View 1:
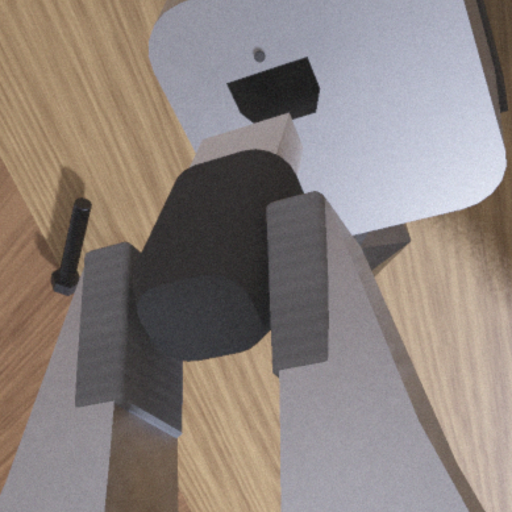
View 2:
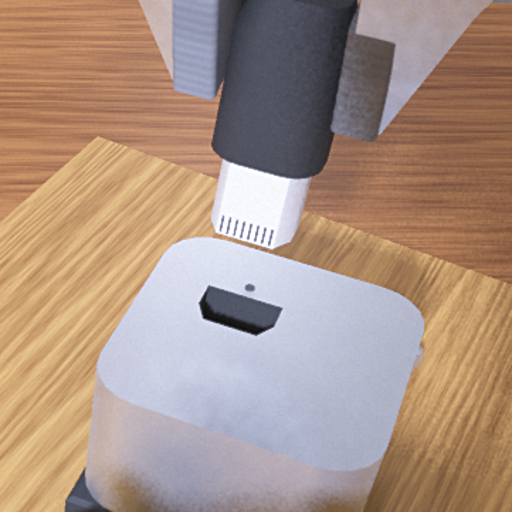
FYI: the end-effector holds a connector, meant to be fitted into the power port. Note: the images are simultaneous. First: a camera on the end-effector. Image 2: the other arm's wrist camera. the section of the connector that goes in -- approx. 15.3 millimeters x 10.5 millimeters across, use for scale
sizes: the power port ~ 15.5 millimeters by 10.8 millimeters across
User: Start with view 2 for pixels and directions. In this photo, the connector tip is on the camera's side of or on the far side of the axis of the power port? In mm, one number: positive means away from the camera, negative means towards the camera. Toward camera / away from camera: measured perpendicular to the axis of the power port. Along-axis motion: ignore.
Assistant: 0.6
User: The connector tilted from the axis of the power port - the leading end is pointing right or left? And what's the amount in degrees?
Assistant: 1 deg left
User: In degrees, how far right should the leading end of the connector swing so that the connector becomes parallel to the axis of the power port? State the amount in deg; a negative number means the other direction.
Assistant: 1
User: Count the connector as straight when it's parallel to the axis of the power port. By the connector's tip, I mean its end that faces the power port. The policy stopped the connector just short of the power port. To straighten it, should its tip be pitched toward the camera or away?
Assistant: Its tip should be pitched away from the camera.
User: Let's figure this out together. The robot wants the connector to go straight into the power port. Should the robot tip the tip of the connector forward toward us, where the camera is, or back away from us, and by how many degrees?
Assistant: Back away from us, 5 degrees.
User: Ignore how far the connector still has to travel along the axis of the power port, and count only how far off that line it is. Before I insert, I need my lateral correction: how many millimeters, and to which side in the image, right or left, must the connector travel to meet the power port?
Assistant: 0.8 mm, right
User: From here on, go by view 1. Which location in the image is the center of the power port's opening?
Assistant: [277, 96]
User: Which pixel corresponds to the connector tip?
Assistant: [257, 153]
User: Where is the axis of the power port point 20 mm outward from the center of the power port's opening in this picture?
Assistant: [262, 157]
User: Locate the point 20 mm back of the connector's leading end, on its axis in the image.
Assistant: [234, 219]
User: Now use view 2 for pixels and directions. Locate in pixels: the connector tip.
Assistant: [251, 228]
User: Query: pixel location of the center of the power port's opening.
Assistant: [237, 311]
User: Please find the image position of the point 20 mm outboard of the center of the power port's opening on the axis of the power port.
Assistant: [256, 227]
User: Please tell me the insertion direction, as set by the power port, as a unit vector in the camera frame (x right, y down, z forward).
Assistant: [-0.06, 0.71, 0.70]
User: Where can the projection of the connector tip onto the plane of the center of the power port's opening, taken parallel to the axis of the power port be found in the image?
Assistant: [234, 309]
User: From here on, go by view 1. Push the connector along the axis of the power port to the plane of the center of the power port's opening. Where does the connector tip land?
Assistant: [271, 95]
